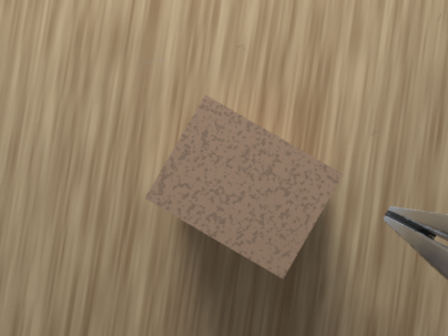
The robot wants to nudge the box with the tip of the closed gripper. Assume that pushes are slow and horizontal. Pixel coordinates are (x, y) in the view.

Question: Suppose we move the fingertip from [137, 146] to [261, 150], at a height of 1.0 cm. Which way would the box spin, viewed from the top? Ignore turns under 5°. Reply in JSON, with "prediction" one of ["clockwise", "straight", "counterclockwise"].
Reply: {"prediction": "clockwise"}
